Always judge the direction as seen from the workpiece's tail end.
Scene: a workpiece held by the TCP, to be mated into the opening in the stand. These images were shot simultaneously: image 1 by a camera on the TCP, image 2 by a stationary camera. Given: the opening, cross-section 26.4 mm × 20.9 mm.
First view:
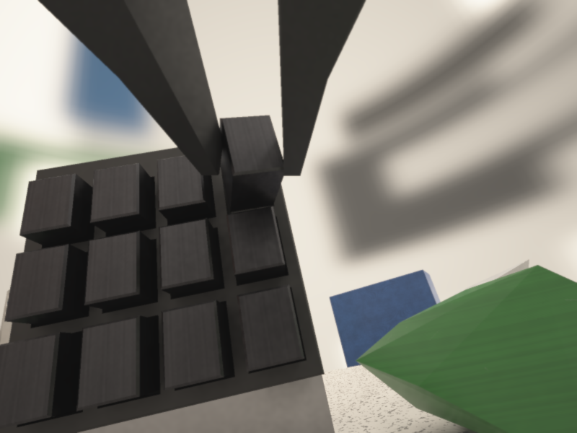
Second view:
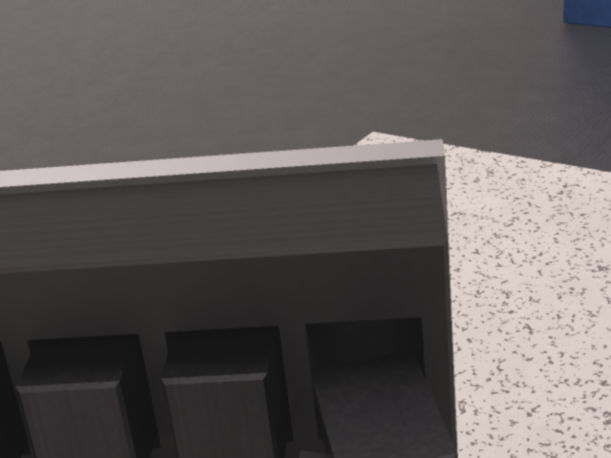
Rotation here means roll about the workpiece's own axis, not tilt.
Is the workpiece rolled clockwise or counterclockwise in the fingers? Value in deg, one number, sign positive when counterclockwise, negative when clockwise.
+16
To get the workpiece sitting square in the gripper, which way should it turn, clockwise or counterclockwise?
Clockwise
